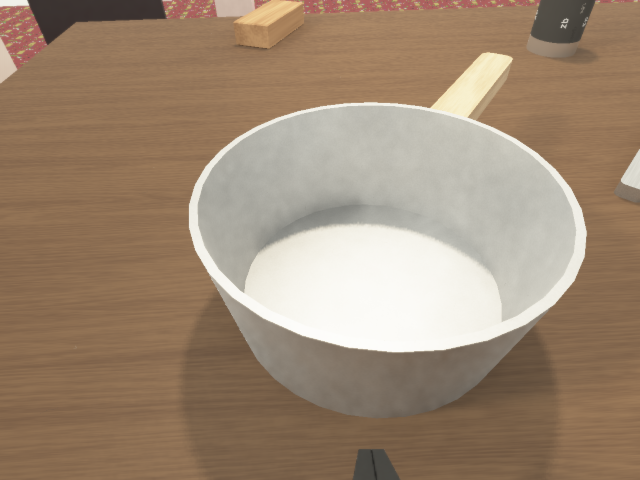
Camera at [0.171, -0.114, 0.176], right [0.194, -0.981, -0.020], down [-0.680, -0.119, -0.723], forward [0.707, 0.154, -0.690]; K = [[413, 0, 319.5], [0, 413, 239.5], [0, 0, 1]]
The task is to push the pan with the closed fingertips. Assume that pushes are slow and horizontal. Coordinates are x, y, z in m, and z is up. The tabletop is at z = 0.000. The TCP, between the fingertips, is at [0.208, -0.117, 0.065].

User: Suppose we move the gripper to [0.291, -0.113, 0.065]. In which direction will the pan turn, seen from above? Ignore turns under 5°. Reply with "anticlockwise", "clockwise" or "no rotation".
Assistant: no rotation

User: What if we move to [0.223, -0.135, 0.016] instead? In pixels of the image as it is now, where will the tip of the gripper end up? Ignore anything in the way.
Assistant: [418, 476]

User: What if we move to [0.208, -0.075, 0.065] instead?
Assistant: [210, 433]

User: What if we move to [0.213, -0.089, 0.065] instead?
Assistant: [266, 421]

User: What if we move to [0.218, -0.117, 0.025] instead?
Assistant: [366, 472]

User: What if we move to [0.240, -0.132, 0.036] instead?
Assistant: [418, 403]
